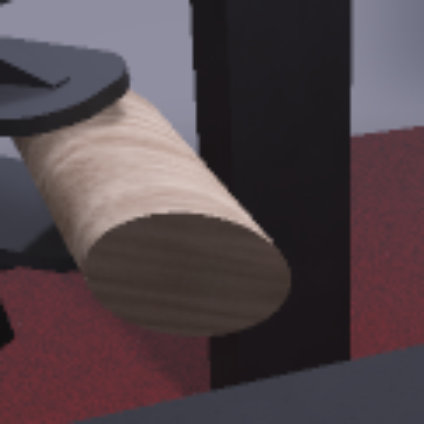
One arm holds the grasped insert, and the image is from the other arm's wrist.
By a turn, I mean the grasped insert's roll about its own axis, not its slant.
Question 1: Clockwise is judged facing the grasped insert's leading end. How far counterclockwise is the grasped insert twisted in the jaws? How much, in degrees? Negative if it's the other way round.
-30
